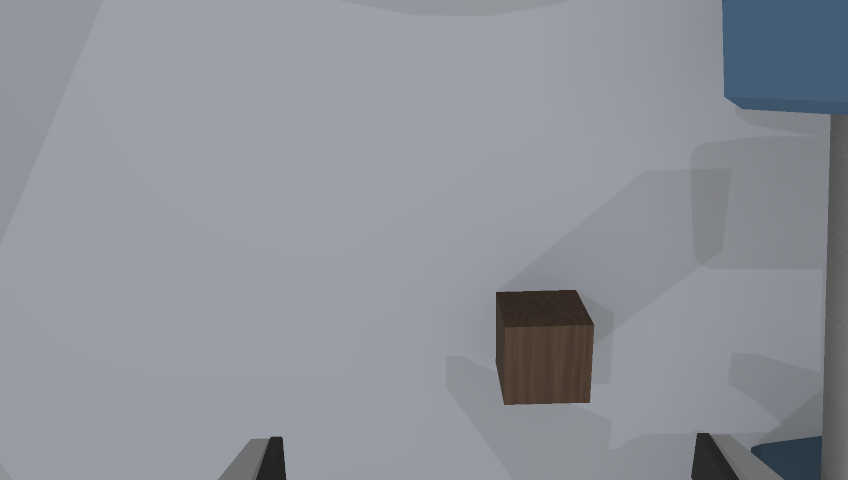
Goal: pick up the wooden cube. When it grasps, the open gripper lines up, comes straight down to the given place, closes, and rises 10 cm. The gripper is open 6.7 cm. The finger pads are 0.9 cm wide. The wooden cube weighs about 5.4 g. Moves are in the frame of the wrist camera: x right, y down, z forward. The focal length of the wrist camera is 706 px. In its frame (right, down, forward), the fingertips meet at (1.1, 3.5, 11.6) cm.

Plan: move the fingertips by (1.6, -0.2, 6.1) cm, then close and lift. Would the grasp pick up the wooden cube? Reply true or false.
true

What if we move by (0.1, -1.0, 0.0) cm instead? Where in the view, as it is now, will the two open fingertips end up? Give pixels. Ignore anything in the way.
(293, 399) and (701, 395)

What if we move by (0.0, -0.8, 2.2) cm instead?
(307, 382) and (650, 379)

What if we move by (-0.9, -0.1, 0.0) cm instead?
(231, 450) and (639, 446)
